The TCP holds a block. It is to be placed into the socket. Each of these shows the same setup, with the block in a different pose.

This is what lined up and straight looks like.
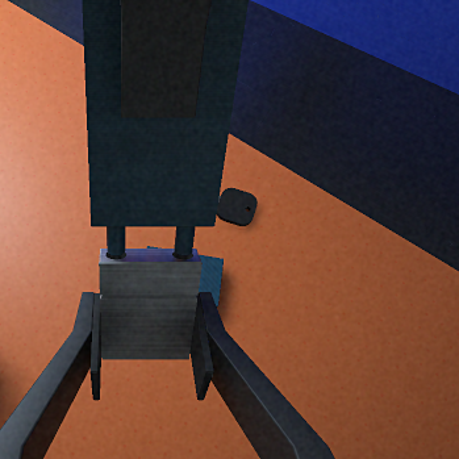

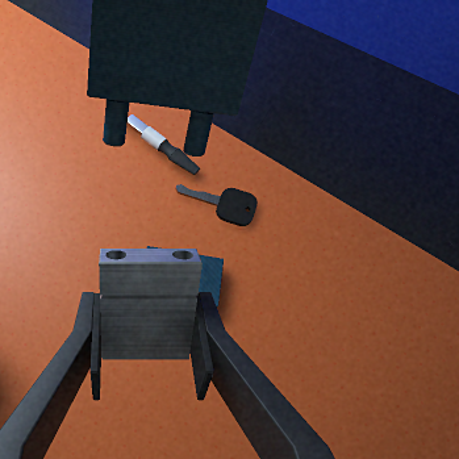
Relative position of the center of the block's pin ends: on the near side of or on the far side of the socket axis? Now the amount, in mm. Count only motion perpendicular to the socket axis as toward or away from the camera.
3.7 mm to the near side
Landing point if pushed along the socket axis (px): [148, 260]

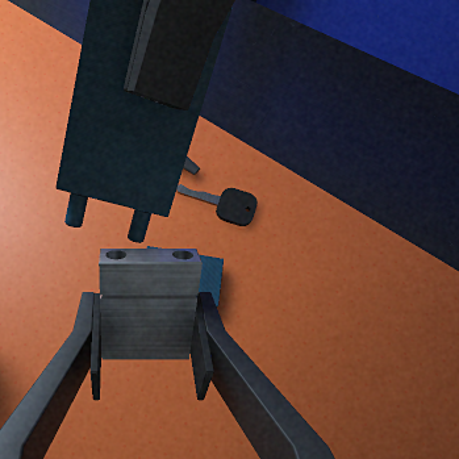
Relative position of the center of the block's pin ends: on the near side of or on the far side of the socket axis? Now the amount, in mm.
8.3 mm to the far side
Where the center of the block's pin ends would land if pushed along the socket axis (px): [104, 243]

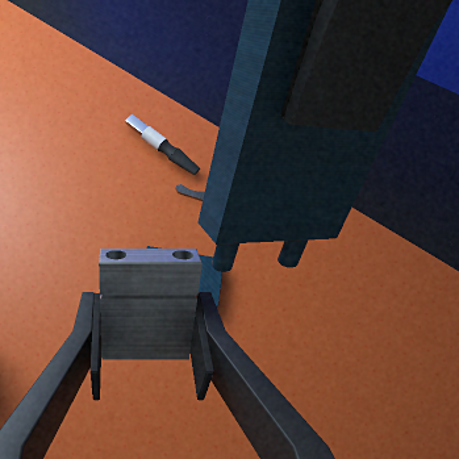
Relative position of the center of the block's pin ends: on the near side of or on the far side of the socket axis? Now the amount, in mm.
5.1 mm to the near side
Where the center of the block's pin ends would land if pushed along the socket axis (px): [252, 273]

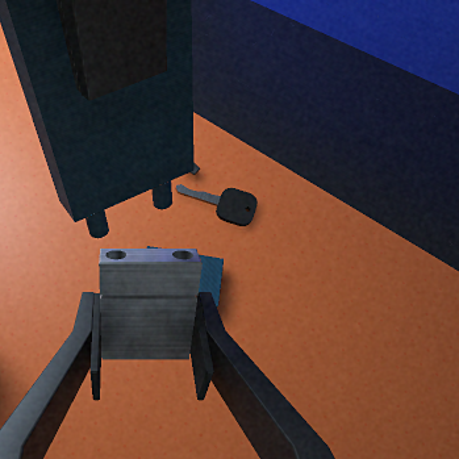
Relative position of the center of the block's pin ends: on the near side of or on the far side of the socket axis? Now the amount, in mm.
2.4 mm to the near side
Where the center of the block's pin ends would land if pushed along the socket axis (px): [130, 257]

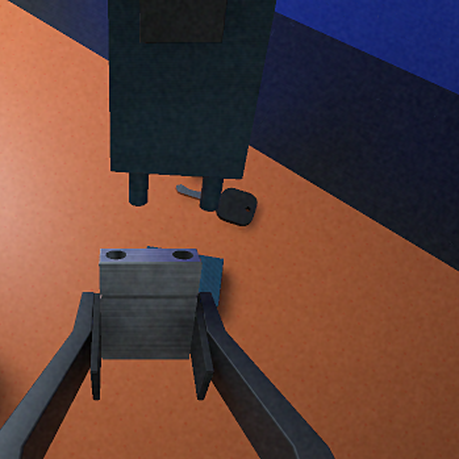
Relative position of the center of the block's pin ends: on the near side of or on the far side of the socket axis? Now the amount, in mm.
2.8 mm to the far side
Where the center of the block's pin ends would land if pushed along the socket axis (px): [169, 251]

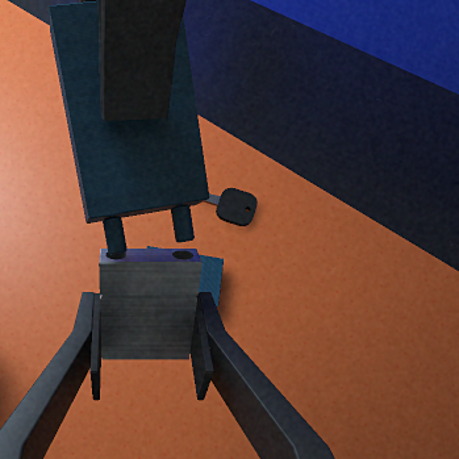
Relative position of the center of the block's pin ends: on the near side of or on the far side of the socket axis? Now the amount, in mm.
3.8 mm to the near side
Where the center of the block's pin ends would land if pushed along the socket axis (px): [151, 260]

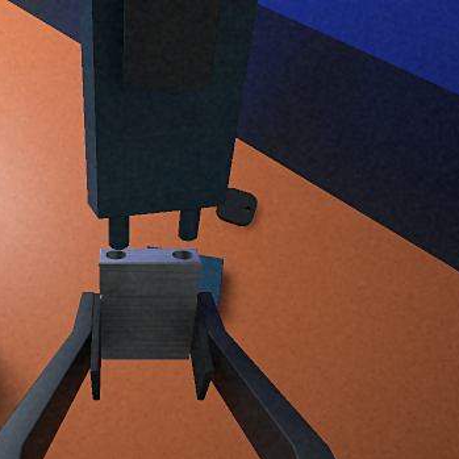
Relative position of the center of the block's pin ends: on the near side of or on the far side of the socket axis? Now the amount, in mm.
7.4 mm to the near side
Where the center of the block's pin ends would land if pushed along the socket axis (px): [152, 266]
